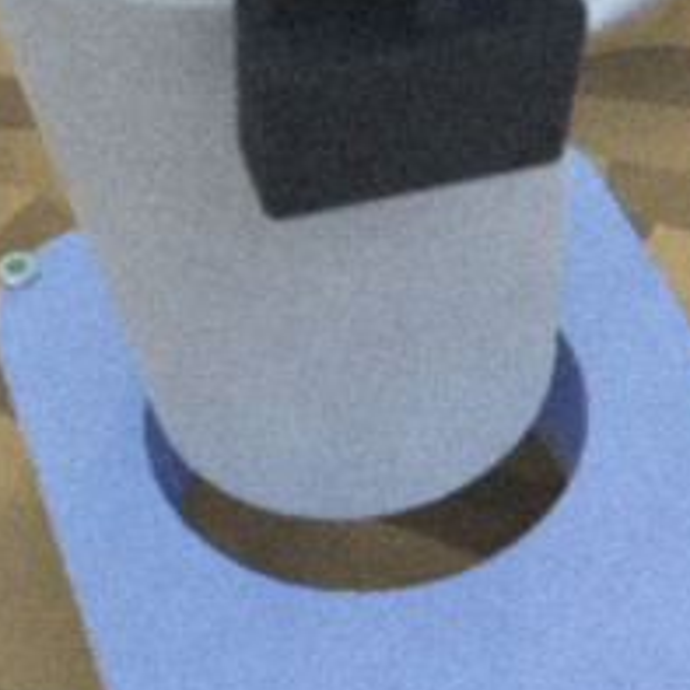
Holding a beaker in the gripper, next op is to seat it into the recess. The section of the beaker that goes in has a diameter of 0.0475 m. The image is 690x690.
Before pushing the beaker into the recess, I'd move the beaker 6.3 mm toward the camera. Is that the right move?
No. Tilt the beaker's tail end 2.8° right, pivoting on its leading end. Then make that move, and guide it straight in.

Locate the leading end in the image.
(351, 351)

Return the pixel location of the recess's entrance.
(366, 408)

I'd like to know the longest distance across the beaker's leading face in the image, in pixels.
406

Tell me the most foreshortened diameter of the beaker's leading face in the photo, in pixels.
310

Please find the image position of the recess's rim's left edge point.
(143, 425)

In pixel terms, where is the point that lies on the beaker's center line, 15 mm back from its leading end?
(337, 264)

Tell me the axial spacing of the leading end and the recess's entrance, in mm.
3.0

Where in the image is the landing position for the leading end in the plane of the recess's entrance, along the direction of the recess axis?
(352, 368)

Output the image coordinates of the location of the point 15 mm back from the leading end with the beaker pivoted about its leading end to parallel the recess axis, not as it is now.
(343, 262)

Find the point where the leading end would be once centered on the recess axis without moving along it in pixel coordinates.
(365, 392)
